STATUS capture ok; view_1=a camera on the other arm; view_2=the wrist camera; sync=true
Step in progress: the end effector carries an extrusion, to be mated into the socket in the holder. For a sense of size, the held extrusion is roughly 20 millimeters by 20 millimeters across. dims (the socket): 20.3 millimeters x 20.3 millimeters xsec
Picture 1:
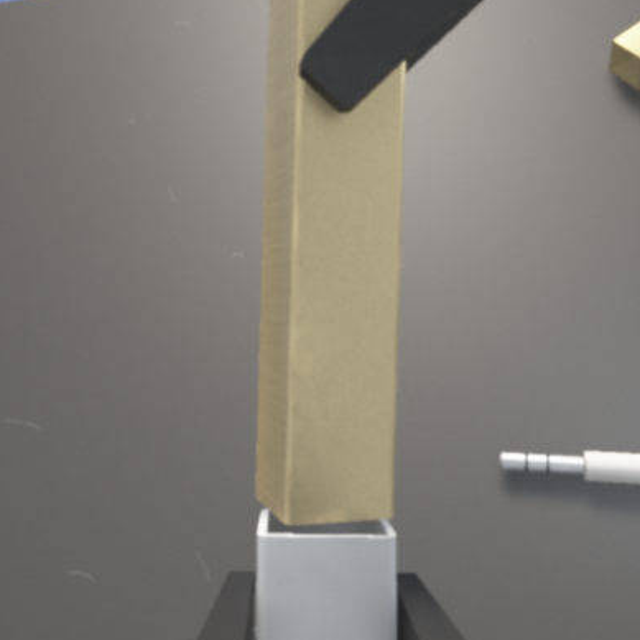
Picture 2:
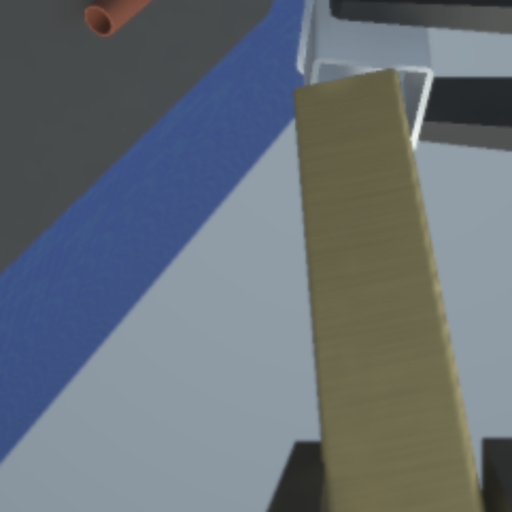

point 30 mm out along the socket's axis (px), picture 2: (371, 227)
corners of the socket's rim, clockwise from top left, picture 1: (268, 510), (375, 511), (388, 535), (265, 534)
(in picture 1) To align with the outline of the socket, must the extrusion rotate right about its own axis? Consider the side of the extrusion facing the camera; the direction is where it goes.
no
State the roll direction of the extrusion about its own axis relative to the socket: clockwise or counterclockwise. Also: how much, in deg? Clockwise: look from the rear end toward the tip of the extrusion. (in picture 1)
18° counterclockwise
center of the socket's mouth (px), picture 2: (366, 107)
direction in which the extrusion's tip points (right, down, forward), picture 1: [-0.03, 1.00, 0.00]
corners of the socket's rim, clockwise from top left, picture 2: (319, 63), (427, 72), (408, 148), (308, 140)
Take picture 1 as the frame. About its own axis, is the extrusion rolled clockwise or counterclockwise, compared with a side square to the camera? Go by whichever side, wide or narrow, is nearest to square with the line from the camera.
counterclockwise
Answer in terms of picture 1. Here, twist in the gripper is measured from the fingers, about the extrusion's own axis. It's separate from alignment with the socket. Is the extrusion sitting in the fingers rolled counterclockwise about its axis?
yes
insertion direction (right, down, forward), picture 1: [-0.01, 1.00, -0.08]
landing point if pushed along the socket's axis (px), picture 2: (353, 107)
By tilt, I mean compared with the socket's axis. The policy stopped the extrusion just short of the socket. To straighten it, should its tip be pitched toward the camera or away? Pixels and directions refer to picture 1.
Its tip should be pitched toward the camera.
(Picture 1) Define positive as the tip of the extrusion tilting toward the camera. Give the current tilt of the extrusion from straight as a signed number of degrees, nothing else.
-4
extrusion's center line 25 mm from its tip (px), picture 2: (367, 214)
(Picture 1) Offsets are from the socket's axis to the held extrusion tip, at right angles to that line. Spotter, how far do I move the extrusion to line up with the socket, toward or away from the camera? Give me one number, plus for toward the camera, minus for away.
+2.5 mm
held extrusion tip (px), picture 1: (322, 506)
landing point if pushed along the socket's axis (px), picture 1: (321, 519)
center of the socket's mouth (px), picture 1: (324, 522)
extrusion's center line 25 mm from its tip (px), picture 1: (325, 368)
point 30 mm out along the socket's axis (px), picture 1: (325, 352)
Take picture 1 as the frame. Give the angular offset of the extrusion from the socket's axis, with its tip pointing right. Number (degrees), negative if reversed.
-1
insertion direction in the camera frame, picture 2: [-0.04, -0.65, 0.76]
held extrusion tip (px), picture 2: (353, 115)
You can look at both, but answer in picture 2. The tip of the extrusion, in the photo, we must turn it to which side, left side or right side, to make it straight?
right
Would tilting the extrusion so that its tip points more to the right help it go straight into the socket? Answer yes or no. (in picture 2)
yes
